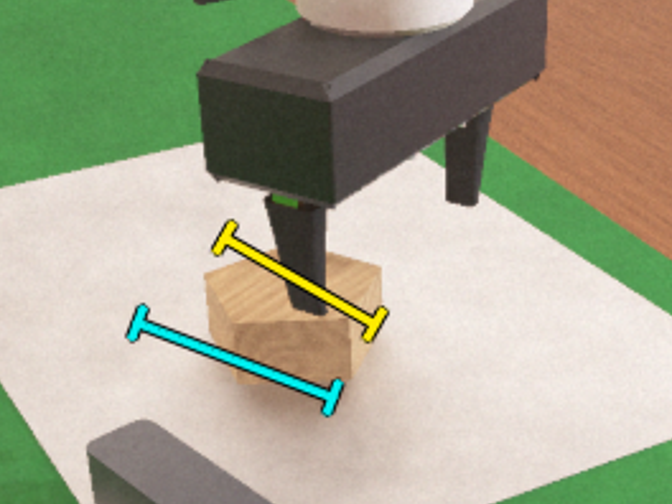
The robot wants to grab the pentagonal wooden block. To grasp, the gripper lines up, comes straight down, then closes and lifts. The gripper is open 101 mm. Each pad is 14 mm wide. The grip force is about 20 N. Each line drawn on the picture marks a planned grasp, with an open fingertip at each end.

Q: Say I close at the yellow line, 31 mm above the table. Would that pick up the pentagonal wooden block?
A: No.
